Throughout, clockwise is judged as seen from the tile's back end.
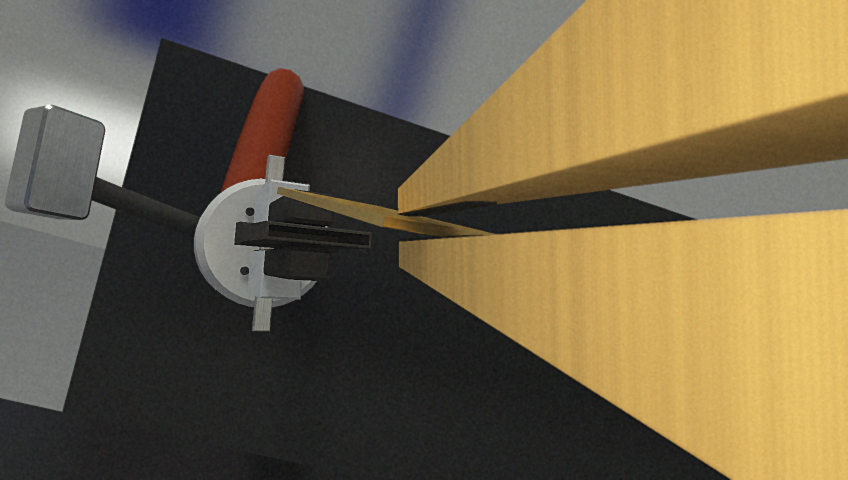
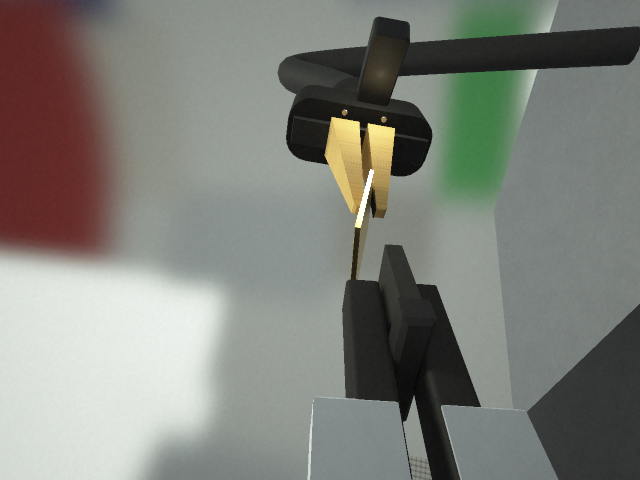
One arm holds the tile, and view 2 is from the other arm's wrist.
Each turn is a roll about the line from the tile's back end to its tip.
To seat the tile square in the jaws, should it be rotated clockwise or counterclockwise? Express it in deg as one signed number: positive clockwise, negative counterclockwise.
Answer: -8
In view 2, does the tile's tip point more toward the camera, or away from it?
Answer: Toward
